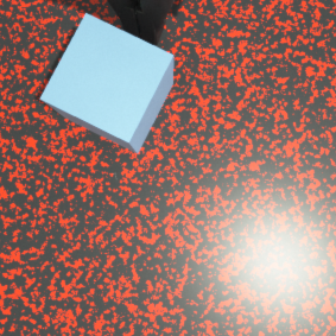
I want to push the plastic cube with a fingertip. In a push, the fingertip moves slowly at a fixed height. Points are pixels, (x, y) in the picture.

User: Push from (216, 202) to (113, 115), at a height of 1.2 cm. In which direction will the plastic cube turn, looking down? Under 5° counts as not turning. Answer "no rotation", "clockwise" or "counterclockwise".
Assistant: clockwise
